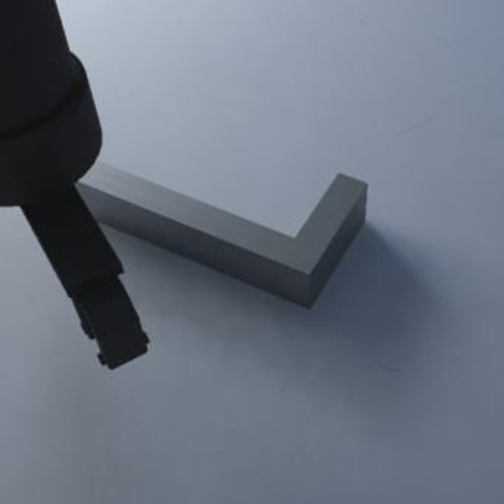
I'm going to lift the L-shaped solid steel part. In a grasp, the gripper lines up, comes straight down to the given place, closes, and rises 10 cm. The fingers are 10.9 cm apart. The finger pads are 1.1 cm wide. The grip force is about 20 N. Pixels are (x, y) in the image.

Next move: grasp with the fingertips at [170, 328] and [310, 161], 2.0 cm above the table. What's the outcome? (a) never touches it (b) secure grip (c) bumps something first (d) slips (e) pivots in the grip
b
